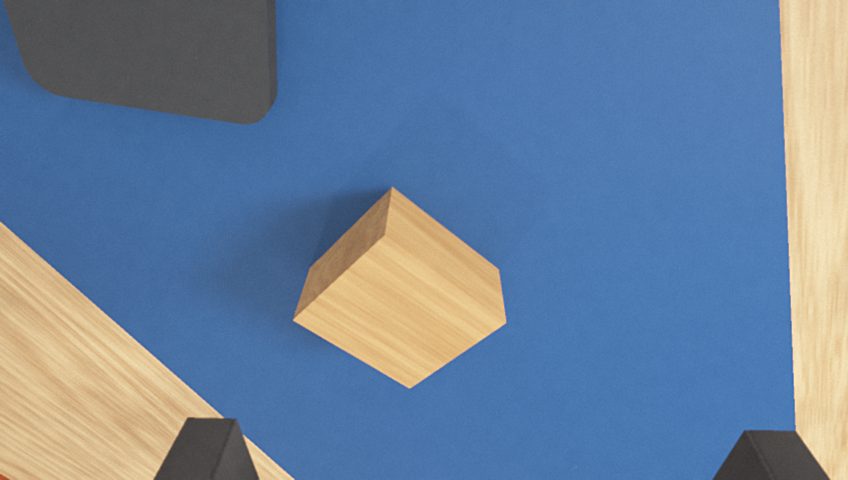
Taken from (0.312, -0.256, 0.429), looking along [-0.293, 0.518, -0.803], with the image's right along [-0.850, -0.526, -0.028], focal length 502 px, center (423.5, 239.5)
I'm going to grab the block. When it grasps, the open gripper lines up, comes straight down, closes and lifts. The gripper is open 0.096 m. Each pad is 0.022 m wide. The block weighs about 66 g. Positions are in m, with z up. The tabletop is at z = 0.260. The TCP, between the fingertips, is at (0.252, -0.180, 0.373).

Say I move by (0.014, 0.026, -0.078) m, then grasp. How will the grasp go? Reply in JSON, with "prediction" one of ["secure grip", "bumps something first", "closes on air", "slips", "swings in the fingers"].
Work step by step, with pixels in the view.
Open fingertips: (254, 263) and (531, 267)
Their height above the table: 0.036 m
Way in: clear.
Between the pads: nothing. They close 0.004 m short of it.
Answer: {"prediction": "closes on air"}

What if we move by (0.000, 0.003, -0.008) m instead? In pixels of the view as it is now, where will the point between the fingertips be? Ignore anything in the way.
(472, 429)

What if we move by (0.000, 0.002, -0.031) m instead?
(470, 345)

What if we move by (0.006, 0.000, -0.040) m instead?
(455, 307)

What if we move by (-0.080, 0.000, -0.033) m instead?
(691, 436)
